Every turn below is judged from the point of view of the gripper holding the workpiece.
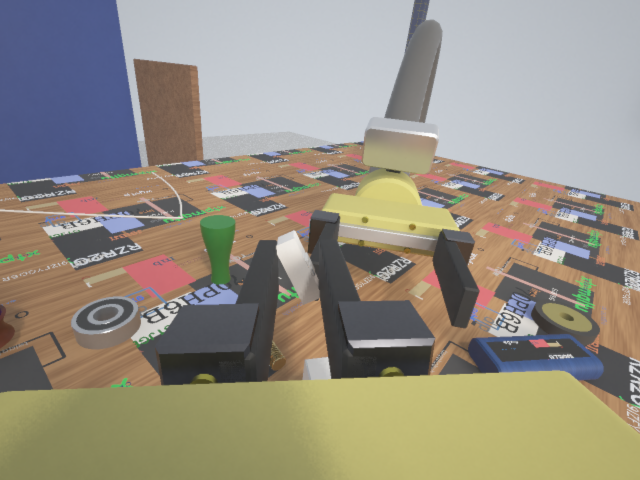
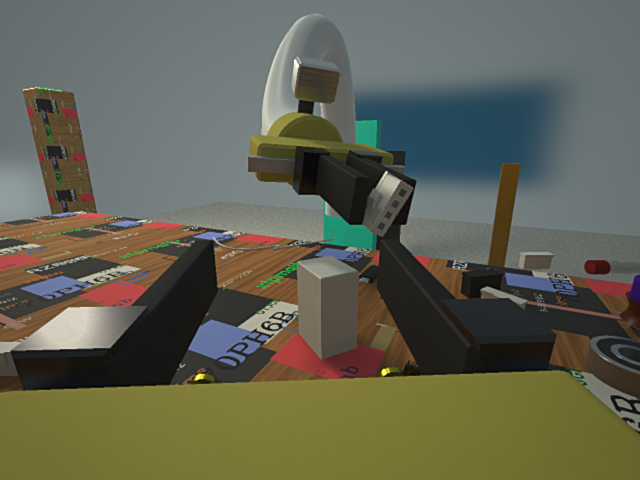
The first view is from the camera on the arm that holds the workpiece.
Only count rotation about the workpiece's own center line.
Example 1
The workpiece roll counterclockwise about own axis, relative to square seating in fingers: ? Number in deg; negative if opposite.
24.1
